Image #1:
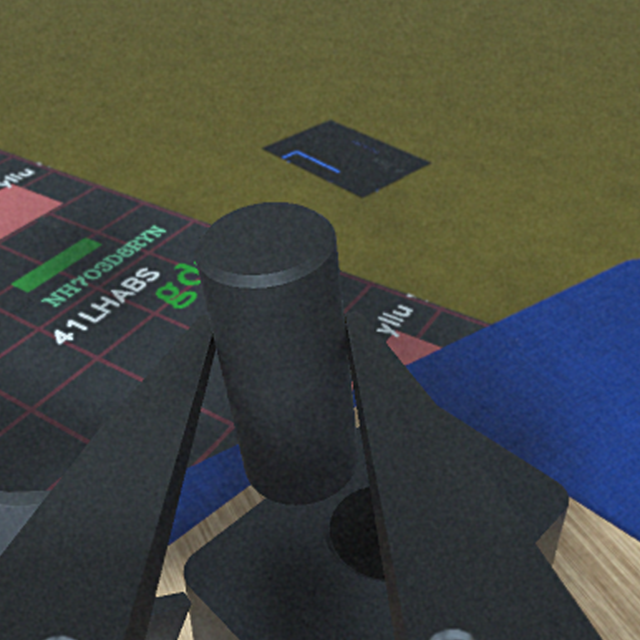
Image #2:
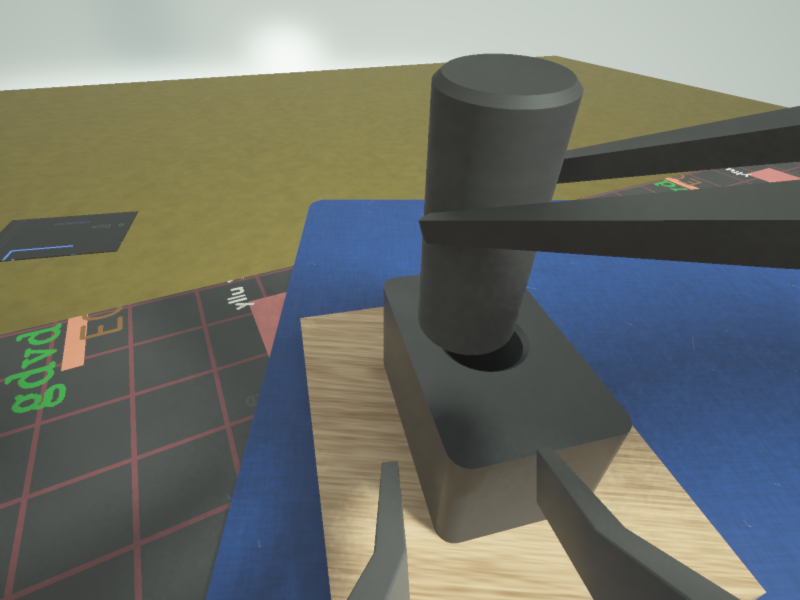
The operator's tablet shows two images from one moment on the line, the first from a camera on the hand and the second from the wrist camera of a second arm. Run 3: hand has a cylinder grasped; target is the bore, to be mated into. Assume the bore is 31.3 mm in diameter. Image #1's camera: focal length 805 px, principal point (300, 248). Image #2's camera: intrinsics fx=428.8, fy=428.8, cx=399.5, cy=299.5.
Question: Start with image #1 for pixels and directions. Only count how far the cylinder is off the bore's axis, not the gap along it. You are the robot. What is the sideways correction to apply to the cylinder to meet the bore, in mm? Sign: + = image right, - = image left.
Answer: +23 mm
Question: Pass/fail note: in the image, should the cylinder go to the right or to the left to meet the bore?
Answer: To the right
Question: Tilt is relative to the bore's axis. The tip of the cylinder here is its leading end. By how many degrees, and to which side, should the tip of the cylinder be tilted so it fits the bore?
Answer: 6° to the left
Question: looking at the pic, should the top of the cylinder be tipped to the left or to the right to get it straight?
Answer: right
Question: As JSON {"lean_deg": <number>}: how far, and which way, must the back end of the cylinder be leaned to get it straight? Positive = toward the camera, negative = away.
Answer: {"lean_deg": -3}
